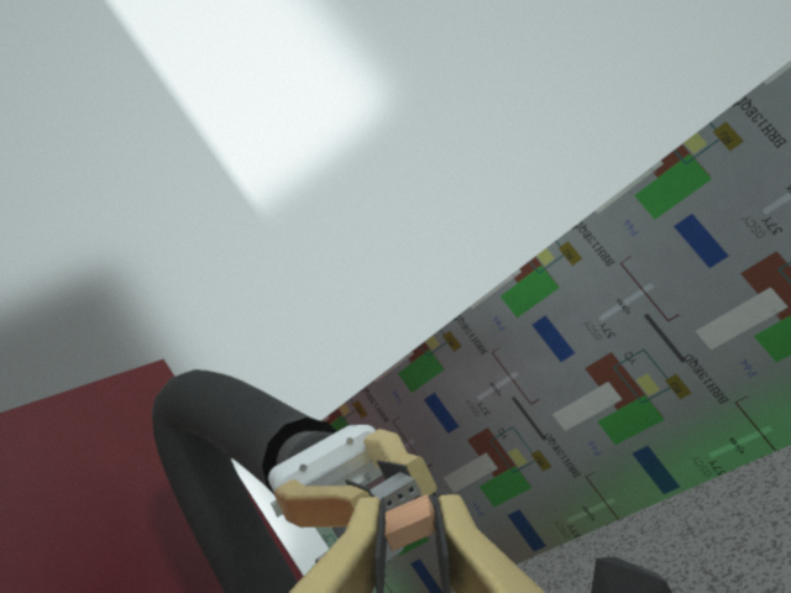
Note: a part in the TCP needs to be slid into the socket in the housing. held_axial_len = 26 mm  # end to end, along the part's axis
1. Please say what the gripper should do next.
Tilt the part's rear end 14° to the right and 11° toward the top of the picture, pivoting on its tip. Turn it 3° anticlockwise, as seen from its rear end. Then push it straight in.

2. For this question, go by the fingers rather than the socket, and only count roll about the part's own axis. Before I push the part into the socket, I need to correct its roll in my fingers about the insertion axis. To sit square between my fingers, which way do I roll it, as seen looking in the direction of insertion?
Clockwise

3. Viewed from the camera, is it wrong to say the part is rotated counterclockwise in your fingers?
No

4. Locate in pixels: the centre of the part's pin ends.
(409, 502)

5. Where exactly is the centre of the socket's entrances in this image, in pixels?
(400, 496)

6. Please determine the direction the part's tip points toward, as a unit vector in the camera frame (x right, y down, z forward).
[0.01, 0.02, 1.00]

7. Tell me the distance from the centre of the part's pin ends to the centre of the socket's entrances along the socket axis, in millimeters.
13.6

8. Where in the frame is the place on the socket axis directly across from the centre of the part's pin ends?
(409, 502)

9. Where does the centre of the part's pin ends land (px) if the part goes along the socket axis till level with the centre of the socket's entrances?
(400, 496)

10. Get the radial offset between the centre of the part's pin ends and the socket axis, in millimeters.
0.0
